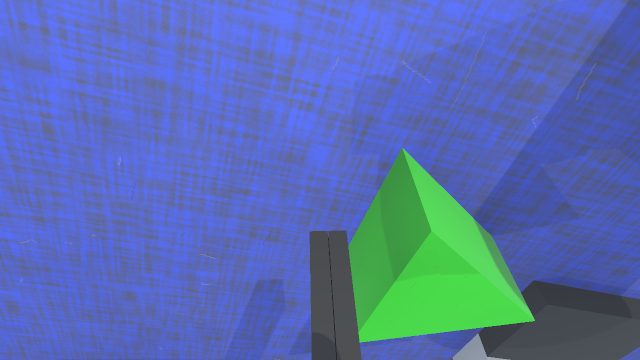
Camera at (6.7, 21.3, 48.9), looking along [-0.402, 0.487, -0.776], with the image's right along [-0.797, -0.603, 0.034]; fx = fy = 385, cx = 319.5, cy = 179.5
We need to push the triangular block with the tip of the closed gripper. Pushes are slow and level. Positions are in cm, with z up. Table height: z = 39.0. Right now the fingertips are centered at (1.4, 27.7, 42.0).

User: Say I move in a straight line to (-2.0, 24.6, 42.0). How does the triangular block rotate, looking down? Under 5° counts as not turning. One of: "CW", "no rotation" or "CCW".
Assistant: CW

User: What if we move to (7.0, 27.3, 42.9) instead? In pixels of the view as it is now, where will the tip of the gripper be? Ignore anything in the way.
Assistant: (110, 170)

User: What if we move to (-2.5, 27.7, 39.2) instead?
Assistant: (405, 234)

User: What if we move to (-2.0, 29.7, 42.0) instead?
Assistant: (368, 324)
